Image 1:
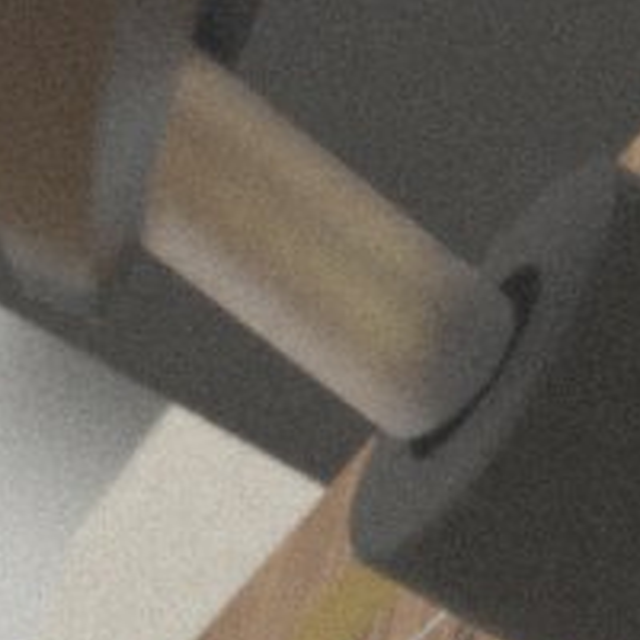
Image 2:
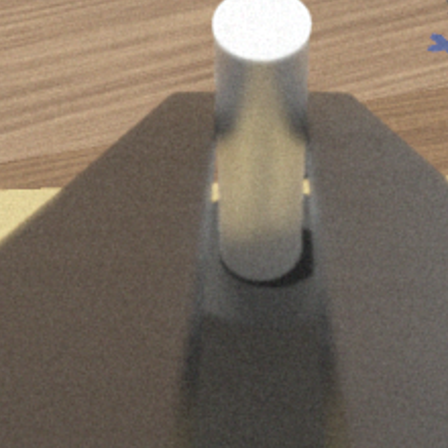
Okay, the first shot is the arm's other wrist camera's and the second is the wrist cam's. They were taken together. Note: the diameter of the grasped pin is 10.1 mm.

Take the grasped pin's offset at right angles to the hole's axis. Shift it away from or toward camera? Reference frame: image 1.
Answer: Away
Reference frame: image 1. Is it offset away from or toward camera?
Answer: Toward
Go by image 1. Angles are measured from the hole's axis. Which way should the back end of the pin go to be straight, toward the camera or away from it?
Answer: Away from the camera, by 14°.
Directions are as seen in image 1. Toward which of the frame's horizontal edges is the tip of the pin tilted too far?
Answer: Toward the bottom edge
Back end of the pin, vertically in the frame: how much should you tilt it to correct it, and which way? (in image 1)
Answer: 8°, down
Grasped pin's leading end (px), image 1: (446, 364)
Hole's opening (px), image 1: (473, 361)
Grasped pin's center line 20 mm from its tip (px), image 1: (191, 164)
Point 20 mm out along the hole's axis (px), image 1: (178, 194)
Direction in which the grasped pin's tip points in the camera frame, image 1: [0.79, 0.53, 0.30]
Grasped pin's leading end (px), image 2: (260, 245)
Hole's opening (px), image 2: (271, 252)
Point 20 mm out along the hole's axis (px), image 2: (272, 119)
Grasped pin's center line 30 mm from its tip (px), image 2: (261, 84)
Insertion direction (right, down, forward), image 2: [-0.02, 0.88, 0.47]
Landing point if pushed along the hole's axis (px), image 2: (260, 255)
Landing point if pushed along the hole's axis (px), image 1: (469, 377)
